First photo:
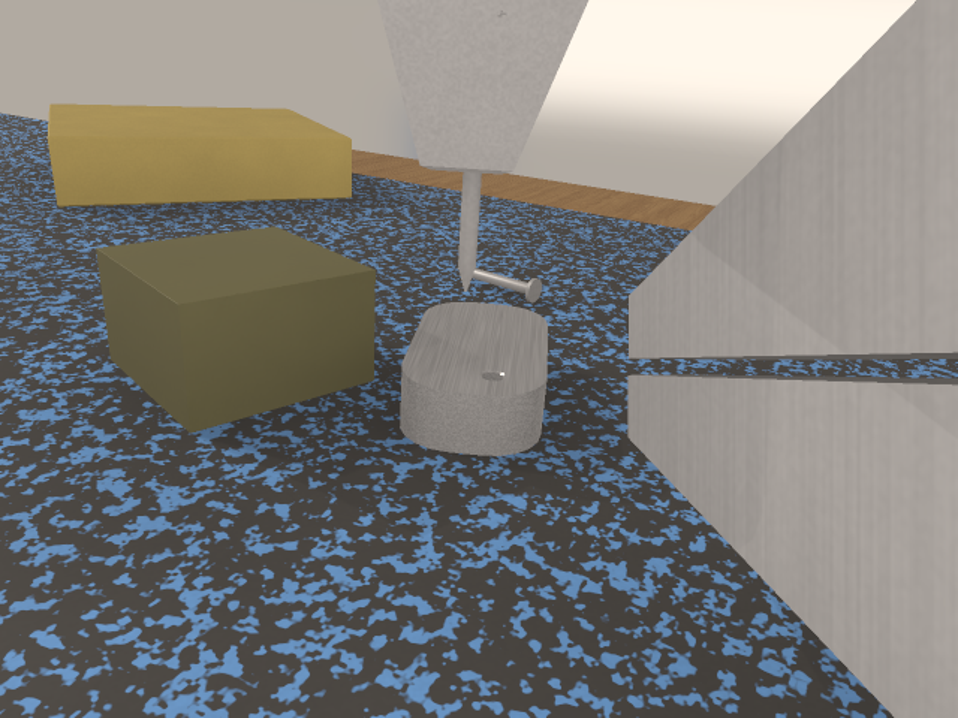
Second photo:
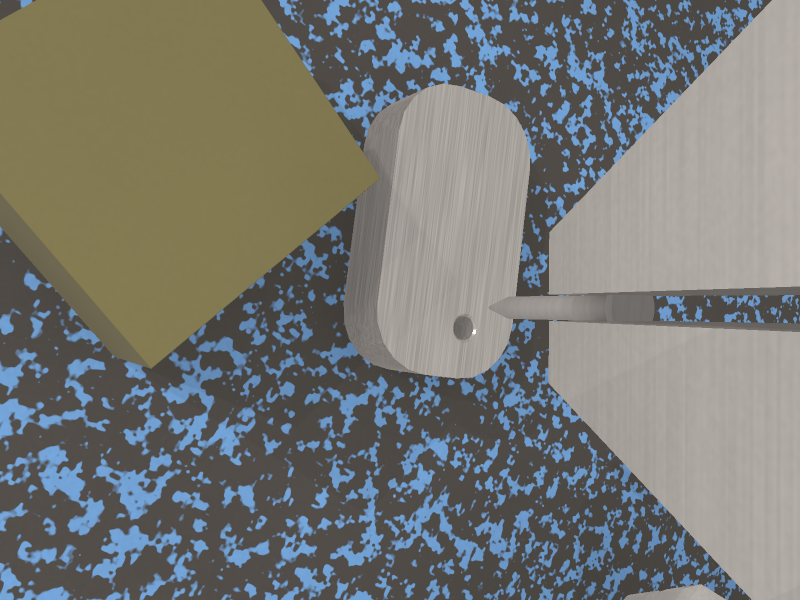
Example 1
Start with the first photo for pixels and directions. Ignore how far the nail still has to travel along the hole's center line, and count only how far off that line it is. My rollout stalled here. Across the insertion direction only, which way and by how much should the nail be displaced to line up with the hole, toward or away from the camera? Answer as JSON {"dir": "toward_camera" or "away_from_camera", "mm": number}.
{"dir": "toward_camera", "mm": 2.8}

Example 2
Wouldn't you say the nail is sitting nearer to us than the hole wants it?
No

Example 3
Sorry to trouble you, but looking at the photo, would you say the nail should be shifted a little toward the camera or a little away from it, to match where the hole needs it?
toward

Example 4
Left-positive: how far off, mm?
5.7 mm
